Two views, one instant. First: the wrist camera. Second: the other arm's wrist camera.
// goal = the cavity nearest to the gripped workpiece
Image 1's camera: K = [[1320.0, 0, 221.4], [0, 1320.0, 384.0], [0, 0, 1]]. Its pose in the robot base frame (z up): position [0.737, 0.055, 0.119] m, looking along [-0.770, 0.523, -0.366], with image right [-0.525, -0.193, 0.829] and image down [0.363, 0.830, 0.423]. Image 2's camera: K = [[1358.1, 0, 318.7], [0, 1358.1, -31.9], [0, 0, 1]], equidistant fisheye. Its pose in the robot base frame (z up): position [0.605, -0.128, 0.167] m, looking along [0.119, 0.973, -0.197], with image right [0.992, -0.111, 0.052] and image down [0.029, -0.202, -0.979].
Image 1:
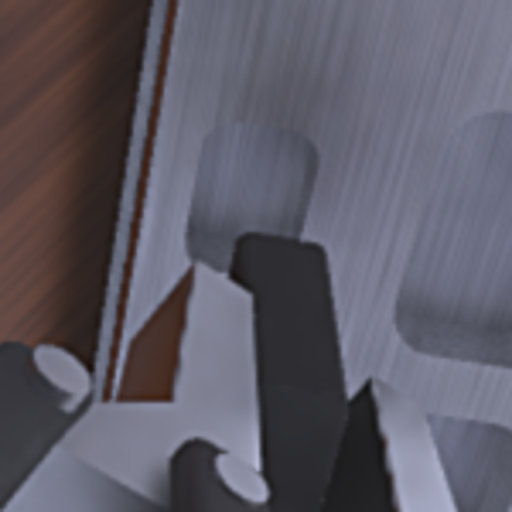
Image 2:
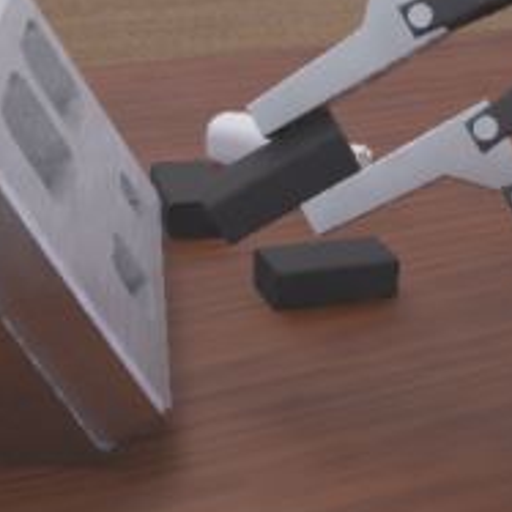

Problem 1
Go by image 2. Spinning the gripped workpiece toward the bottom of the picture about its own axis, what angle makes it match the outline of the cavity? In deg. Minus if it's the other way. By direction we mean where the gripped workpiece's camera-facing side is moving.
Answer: 0
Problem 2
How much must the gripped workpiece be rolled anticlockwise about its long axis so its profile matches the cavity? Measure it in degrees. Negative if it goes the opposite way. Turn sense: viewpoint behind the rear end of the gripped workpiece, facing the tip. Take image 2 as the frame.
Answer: 0
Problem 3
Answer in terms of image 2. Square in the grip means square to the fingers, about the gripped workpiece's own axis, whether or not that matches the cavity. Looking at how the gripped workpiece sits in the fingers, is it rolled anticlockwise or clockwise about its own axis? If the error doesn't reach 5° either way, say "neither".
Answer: Anticlockwise
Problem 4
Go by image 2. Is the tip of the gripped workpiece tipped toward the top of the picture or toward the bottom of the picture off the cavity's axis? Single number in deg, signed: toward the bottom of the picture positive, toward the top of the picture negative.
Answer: 0
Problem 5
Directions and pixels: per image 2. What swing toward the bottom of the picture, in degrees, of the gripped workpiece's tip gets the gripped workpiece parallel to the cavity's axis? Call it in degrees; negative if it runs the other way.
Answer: 0
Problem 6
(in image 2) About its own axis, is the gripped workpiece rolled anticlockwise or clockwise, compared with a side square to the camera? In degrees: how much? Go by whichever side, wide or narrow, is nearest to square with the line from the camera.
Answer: Anticlockwise, 21°
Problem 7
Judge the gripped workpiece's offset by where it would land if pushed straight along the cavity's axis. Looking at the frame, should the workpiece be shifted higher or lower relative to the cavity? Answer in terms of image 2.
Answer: Lower
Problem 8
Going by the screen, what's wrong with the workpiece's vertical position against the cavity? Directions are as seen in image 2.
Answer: It's high
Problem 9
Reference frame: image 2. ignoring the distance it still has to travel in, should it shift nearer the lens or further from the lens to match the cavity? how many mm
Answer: nearer the lens, 0.8 mm
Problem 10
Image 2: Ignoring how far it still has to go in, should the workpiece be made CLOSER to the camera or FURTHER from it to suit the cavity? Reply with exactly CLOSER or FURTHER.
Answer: CLOSER
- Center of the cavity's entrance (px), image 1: (250, 203)
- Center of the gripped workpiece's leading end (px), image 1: (269, 301)
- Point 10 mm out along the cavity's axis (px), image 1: (251, 240)
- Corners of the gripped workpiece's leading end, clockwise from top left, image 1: (237, 228), (331, 244), (299, 368), (211, 354)
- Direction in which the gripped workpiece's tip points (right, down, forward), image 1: [0.00, -0.55, 0.84]
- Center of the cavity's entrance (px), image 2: (132, 274)
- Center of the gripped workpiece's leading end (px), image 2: (215, 213)
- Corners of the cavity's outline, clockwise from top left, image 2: (113, 227), (150, 281), (152, 325), (112, 267)
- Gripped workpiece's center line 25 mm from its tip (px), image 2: (323, 150)
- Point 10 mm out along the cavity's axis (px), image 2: (175, 251)
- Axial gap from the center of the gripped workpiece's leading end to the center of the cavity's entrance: 20.8 mm
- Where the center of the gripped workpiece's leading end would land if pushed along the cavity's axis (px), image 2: (126, 263)
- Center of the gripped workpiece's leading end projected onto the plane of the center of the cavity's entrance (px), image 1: (264, 218)
